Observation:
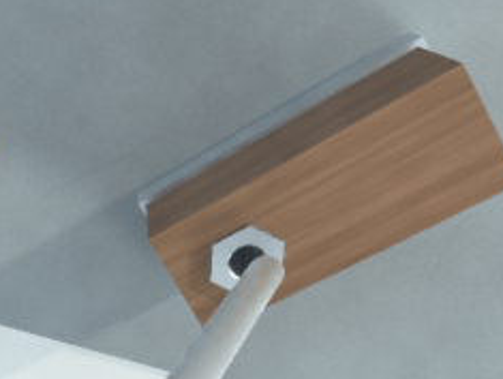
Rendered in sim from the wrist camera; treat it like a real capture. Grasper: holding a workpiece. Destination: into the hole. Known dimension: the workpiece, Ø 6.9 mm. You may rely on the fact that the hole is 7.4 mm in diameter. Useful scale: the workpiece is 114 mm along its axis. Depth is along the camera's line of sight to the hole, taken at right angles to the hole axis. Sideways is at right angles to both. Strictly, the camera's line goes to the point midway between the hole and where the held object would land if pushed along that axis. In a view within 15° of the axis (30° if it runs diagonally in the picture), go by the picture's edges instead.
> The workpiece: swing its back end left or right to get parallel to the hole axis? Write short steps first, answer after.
Tip at [265, 272]
50 mm back along its center line: [205, 360]
If it were straight, that would be at [307, 372]
The difference has a component of 90.8 px left
At about 6.78 px/mm, that's 90.8 / 6.78 = 13.4 mm
Its back end leans asin(13.4 / 50) = 16° that way, so its tip points right
Answer: right
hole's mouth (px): [247, 262]
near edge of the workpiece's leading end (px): [260, 256]
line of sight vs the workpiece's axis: 19°
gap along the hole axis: 9.7 mm
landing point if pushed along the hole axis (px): [259, 257]
